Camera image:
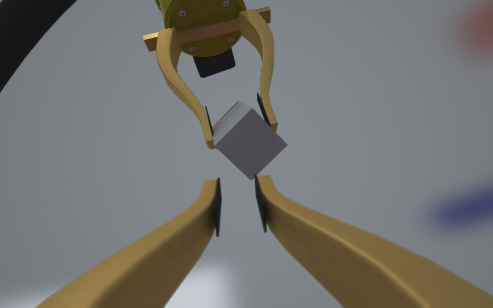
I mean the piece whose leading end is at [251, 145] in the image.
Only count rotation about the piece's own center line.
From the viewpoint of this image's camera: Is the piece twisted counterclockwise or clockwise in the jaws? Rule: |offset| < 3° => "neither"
counterclockwise
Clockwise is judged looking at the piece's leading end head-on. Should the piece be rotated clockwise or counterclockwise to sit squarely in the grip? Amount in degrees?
30° clockwise
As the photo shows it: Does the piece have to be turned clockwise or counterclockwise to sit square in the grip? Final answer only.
clockwise
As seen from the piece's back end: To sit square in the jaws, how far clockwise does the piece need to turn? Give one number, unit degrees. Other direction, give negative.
-30
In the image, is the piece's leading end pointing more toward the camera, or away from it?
toward
